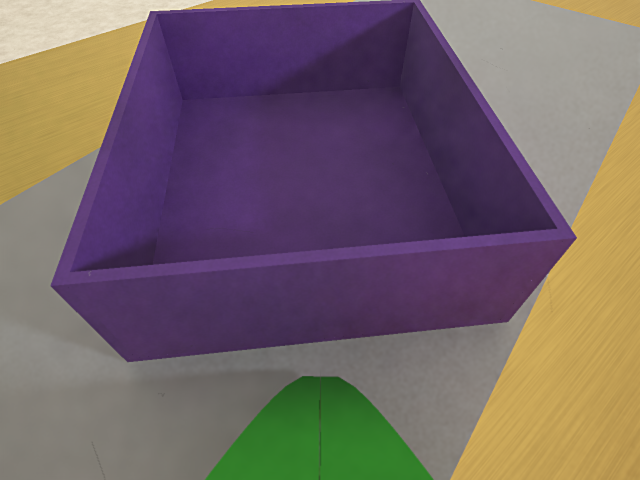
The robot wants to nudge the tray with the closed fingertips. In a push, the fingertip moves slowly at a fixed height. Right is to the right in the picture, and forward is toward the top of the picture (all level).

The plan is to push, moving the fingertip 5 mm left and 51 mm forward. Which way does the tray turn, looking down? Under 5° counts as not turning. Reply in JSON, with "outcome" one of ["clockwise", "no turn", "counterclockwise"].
{"outcome": "no turn"}
